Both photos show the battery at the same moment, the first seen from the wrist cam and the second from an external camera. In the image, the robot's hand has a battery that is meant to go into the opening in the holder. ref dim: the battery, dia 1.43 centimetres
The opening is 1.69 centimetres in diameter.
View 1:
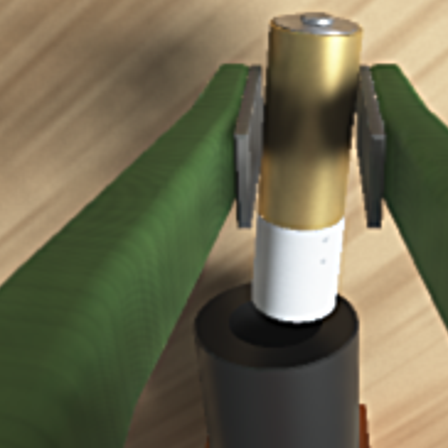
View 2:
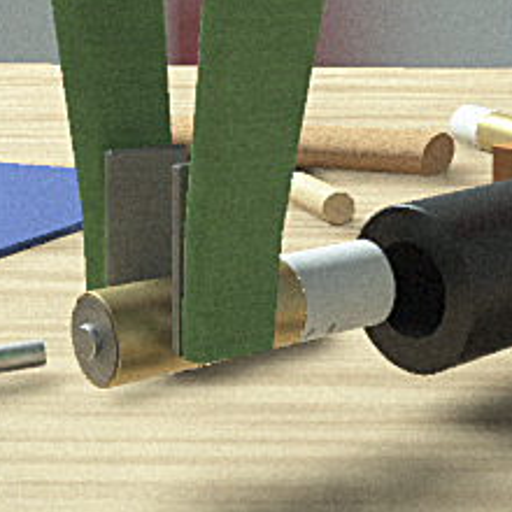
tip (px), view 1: [293, 299]
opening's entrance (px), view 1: [275, 320]
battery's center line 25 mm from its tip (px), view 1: [304, 172]
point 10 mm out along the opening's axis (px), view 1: [272, 275]
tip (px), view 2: [369, 281]
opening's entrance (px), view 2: [409, 290]
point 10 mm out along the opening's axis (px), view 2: [366, 302]
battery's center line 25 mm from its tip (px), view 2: [241, 309]
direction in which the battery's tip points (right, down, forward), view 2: [0.69, -0.12, 0.71]
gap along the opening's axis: 6.1 mm
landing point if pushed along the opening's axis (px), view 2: [394, 274]
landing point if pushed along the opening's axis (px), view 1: [294, 326]

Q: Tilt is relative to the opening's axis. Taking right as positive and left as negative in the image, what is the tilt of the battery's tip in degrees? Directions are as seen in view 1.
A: -6°

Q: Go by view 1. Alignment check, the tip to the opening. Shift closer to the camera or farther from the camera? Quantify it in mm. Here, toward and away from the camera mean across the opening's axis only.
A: 2.4 mm farther

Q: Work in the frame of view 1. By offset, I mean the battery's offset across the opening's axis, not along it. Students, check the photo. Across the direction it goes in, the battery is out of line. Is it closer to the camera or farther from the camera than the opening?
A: Closer
